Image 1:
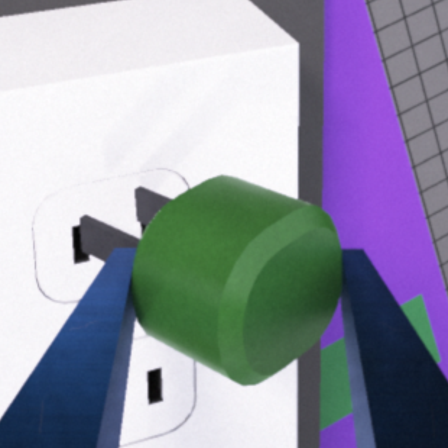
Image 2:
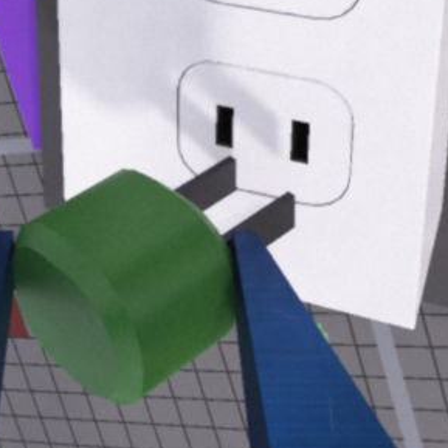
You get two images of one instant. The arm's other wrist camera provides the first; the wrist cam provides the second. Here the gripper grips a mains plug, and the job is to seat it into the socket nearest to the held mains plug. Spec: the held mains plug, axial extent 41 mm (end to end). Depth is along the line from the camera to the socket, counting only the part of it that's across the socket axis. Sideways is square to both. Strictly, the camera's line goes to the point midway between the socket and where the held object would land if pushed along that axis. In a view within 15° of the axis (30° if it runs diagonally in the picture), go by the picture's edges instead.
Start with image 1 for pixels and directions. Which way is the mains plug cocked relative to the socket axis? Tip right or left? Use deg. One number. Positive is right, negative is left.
-27
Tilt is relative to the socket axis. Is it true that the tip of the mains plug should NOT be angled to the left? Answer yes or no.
yes
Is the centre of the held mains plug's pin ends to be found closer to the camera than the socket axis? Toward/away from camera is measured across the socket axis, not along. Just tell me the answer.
yes
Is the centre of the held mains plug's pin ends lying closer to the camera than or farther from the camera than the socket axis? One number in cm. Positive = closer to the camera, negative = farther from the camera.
0.73
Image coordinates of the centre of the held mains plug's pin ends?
(110, 217)
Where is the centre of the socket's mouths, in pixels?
(115, 236)
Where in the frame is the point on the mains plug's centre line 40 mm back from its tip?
(288, 296)
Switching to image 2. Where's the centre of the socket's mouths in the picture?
(261, 134)
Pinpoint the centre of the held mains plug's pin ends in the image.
(263, 189)
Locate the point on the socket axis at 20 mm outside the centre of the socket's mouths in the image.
(225, 202)
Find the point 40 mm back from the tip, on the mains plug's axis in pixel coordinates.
(69, 315)
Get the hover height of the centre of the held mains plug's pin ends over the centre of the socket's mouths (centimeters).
0.48 cm
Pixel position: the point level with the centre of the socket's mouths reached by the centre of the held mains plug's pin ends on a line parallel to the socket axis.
(271, 173)
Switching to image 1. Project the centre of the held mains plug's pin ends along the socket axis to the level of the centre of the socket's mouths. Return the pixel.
(103, 203)
